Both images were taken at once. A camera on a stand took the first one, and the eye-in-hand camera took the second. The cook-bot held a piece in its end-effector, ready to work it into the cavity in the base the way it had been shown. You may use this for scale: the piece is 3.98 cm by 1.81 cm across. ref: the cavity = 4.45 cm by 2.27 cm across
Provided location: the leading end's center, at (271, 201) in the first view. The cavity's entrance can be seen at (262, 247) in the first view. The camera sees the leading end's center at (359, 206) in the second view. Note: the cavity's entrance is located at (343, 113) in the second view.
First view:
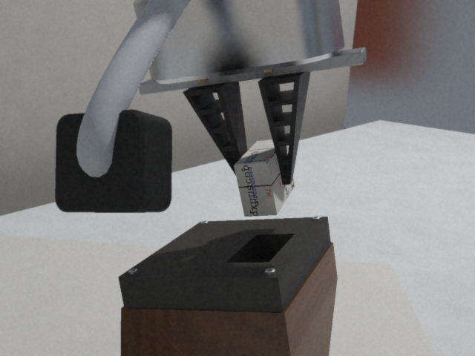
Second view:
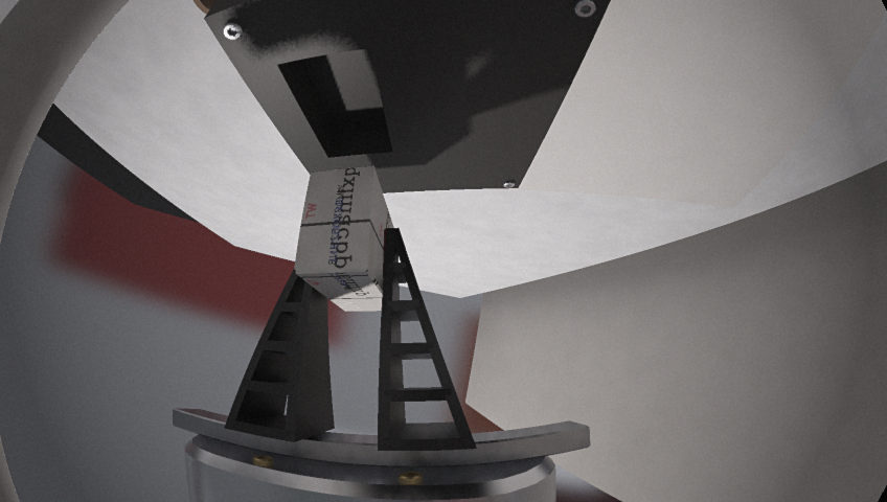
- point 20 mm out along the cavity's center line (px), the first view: (256, 210)
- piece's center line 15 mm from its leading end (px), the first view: (266, 175)
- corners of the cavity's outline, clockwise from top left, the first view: (225, 262), (256, 234), (295, 233), (268, 262)
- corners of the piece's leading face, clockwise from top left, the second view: (313, 172), (372, 165), (394, 231), (350, 234)
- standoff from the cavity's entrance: 18.5 mm
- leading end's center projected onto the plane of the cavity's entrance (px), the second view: (361, 156)
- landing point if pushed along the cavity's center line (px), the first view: (275, 233)
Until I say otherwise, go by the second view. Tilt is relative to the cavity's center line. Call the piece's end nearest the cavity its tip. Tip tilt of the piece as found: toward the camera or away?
As found, the tip is tilted 8° away from the camera.
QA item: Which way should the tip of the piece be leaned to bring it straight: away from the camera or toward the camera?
The tip should be leaned 8° toward the camera.
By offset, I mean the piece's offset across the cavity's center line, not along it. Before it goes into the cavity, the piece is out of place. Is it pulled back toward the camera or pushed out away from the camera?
Pushed out
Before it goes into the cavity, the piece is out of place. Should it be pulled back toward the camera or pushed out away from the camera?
Pulled back
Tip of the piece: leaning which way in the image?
Right
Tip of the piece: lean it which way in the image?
Left
